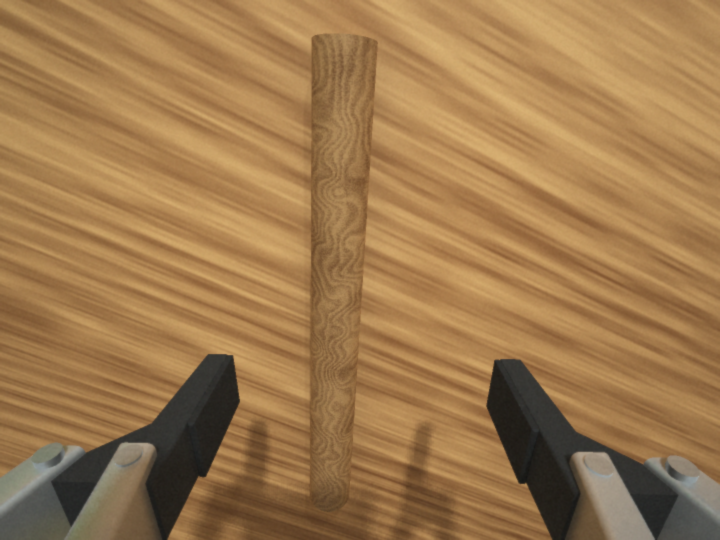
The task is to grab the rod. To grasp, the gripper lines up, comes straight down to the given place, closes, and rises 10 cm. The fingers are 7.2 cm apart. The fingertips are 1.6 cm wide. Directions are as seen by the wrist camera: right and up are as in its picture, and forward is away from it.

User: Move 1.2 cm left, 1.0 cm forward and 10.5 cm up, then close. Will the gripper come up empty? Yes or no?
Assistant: No
